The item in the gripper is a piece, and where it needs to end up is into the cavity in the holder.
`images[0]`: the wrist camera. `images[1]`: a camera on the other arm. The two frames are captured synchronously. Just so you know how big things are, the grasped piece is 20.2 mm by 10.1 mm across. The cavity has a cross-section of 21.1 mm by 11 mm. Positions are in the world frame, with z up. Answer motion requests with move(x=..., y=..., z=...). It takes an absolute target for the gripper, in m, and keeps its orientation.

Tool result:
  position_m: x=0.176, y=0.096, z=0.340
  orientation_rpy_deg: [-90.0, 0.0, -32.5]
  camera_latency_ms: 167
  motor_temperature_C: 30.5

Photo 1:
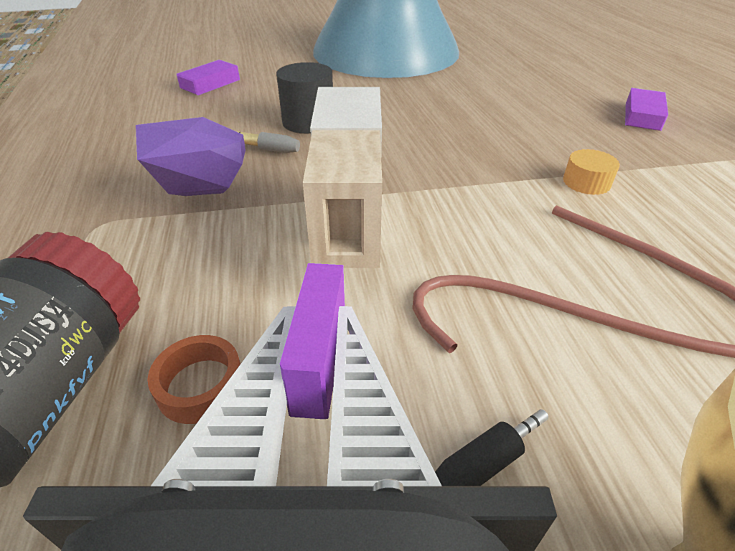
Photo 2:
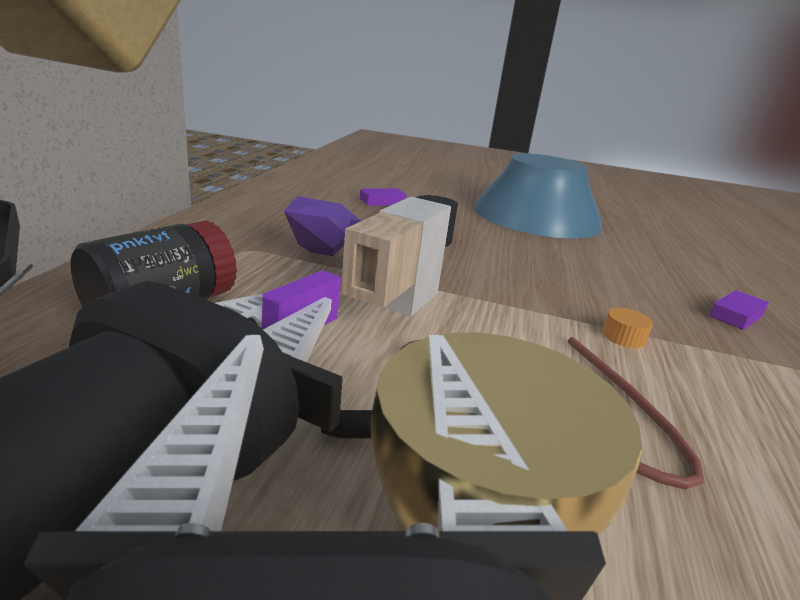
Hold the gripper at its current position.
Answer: move(x=0.176, y=0.096, z=0.340)
